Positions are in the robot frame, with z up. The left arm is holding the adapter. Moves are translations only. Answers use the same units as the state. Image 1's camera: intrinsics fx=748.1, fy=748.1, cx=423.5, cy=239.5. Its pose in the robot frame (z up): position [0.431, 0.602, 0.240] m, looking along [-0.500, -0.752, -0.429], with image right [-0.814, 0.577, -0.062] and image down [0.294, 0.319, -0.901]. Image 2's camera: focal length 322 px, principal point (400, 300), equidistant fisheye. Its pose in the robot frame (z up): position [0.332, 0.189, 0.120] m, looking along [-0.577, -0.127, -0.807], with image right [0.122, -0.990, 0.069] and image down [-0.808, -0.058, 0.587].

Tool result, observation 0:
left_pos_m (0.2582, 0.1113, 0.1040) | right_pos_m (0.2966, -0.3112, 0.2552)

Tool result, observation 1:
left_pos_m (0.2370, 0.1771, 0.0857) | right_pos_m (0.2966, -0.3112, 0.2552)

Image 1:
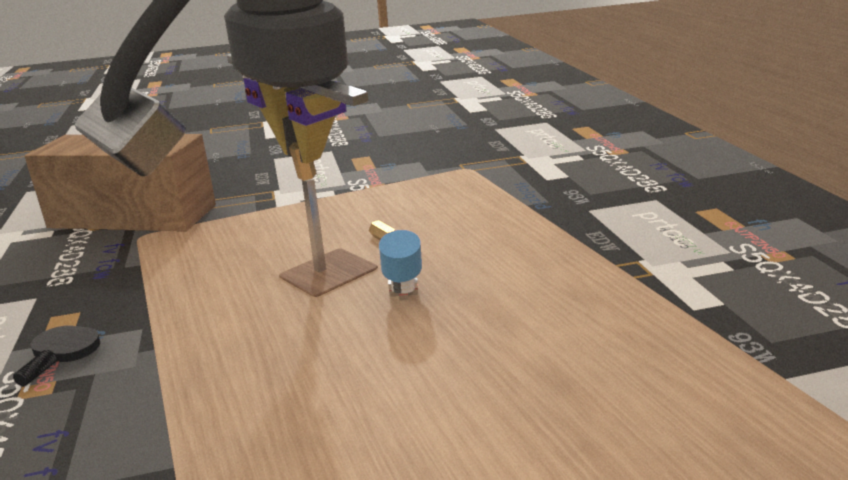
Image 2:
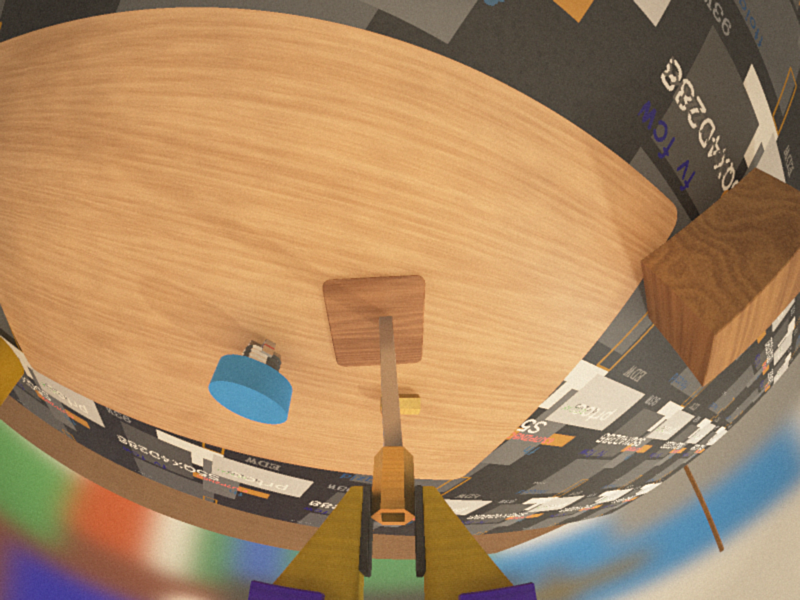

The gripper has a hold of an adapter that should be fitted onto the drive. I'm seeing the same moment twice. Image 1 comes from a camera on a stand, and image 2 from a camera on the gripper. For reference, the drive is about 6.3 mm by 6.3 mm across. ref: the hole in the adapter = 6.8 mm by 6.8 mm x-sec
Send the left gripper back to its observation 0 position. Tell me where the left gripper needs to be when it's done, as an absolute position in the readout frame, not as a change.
(0.2582, 0.1113, 0.1040)
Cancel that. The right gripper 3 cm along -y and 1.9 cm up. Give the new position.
(0.2966, -0.3412, 0.2742)
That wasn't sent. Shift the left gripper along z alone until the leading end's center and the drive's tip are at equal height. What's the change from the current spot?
(0.0000, 0.0000, -0.0022)
